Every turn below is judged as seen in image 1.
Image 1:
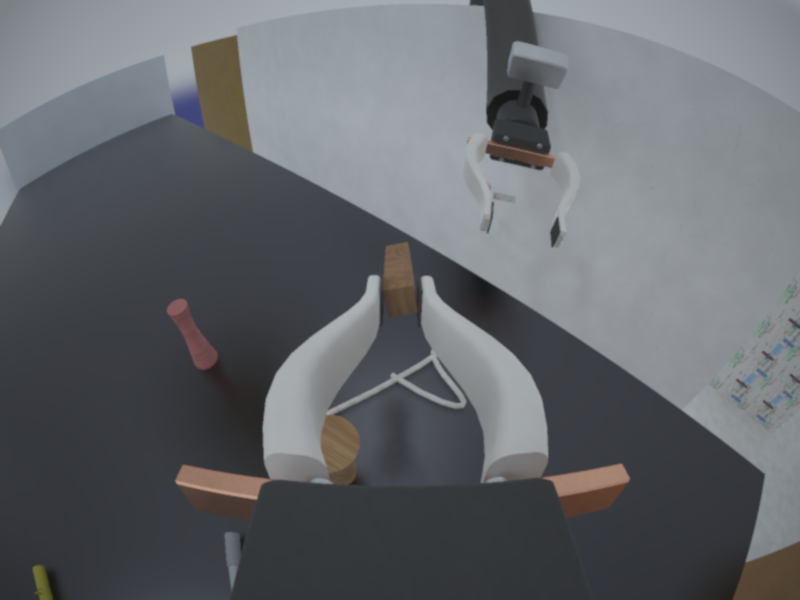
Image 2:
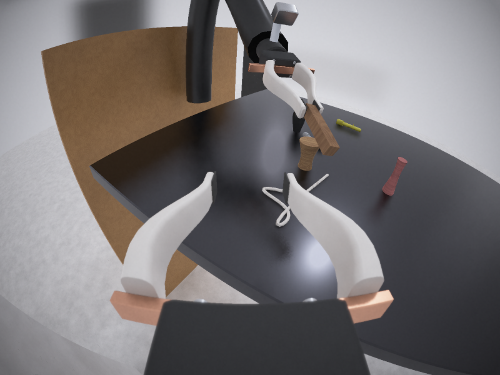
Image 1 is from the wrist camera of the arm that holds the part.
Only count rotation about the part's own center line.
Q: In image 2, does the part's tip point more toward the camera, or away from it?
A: toward
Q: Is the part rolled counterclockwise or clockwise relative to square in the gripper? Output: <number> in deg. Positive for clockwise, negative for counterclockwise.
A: -12
